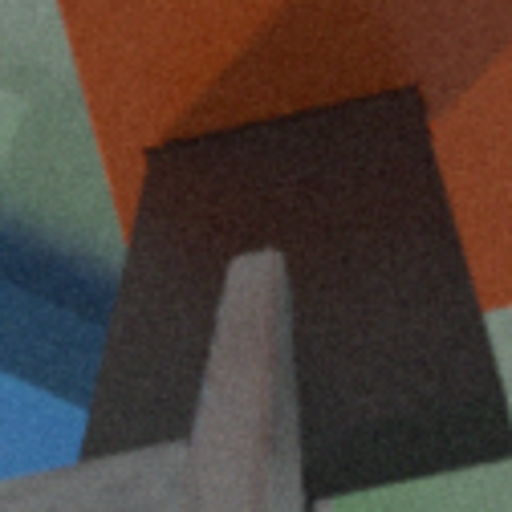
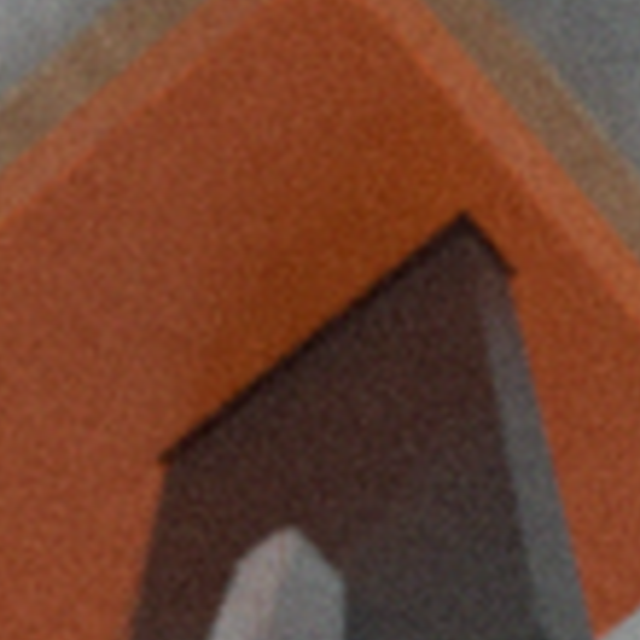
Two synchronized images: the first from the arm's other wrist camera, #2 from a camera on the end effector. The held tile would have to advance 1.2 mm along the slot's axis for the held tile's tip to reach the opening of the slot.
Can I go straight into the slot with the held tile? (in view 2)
Yes. It's lined up and straight, so slide it straight in.
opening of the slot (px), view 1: (288, 142)
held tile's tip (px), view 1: (288, 142)
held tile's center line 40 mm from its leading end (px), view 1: (290, 257)
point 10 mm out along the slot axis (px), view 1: (289, 167)
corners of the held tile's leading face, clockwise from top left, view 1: (149, 152), (417, 89), (427, 133), (161, 195)
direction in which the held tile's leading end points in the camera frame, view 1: [0.00, -0.25, 0.97]
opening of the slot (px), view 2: (333, 368)
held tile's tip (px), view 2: (335, 376)
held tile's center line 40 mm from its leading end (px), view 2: (332, 543)
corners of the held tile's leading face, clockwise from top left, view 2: (165, 470), (466, 229), (509, 280), (208, 519)
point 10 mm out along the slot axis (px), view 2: (332, 404)
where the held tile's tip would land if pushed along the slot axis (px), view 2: (335, 372)
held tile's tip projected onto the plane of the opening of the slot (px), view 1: (288, 140)

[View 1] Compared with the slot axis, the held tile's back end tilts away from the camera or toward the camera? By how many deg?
0°

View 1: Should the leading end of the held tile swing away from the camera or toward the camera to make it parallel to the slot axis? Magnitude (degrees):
0°
